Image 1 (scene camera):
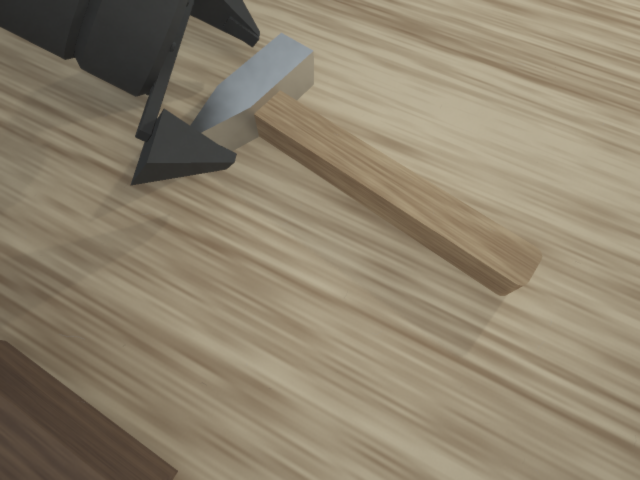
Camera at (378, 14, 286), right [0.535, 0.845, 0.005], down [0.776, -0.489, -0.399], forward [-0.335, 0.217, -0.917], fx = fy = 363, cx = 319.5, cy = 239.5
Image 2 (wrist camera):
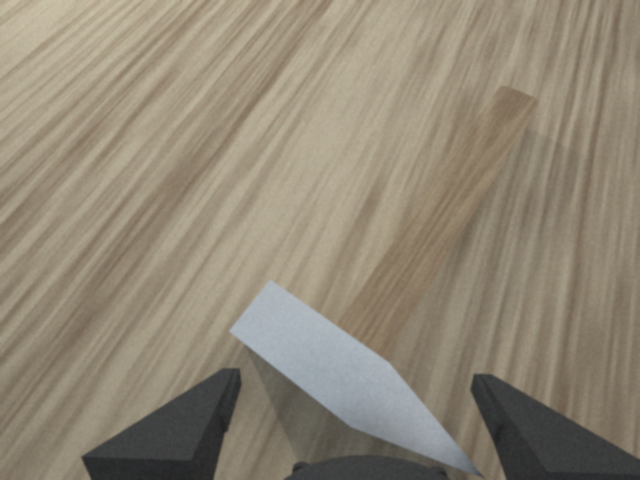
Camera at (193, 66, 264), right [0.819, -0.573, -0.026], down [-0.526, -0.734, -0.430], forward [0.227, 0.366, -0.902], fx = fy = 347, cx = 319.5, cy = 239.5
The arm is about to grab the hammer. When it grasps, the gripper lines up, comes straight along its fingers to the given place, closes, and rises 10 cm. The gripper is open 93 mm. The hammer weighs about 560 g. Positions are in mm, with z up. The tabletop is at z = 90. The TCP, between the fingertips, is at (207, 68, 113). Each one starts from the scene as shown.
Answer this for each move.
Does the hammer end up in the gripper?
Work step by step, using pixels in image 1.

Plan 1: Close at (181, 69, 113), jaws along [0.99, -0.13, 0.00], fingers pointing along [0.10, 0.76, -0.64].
Open fingertips: (206, 26) and (253, 121)
Their height above the table: 23 mm
Way in: clear.
The fingers overlap it by 13 mm from their tips.
Width at the pads: 28 mm
Once gripped, the pads press on it head-on.
Weight: about 560 g
Center of mass: (268, 104)
The pads can hold that.
Answer: Yes.

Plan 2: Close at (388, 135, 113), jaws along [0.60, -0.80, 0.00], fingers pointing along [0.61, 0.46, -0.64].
Open fingertips: (520, 366) and (545, 198)
Their height above the table: 23 mm
Way in: clear.
The fingers overlap it by 2 mm from their tips.
They meet a corner or a slope.
That's too steep for friction to hold.
Answer: No.
